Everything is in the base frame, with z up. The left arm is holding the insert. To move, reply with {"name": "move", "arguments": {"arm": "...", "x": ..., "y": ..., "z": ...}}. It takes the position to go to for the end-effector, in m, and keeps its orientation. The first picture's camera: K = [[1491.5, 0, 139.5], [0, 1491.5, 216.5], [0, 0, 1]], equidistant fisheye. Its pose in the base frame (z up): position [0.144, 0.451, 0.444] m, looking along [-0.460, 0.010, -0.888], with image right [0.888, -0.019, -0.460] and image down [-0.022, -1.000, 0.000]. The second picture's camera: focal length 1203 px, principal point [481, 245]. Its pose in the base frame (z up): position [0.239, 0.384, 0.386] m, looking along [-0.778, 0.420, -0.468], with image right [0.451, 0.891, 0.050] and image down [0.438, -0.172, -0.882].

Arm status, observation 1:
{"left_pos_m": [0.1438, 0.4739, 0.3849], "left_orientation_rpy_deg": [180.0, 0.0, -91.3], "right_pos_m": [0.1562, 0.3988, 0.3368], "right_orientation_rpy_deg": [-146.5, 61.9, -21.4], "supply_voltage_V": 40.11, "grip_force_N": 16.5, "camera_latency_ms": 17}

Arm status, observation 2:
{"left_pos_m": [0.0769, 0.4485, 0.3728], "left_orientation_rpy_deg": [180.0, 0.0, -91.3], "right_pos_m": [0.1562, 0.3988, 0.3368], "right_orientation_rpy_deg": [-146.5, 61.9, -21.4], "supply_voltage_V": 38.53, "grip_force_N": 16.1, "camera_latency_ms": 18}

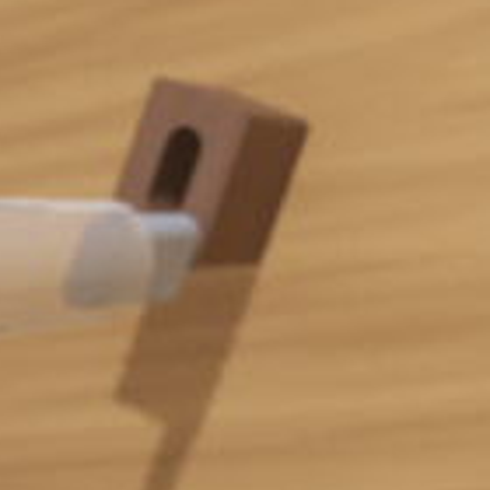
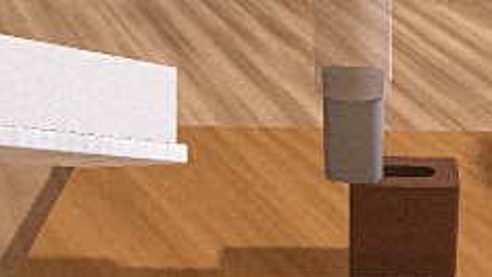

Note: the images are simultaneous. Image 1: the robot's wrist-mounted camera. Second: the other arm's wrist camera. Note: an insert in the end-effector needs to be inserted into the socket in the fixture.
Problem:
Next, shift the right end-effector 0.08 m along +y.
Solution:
{"name": "move", "arguments": {"arm": "right", "x": 0.1562, "y": 0.4788, "z": 0.3368}}
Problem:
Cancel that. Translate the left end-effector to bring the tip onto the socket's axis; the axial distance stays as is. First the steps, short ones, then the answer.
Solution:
Now at [0.0769, 0.4485, 0.3728]
Move by [-0.0001, 0.0090, 0.0000]
x: 0.0769 - 0.0001 = 0.0768
y: 0.4485 + 0.0090 = 0.4575
z: 0.3728 + 0.0000 = 0.3728
Answer: {"name": "move", "arguments": {"arm": "left", "x": 0.0768, "y": 0.4575, "z": 0.3728}}
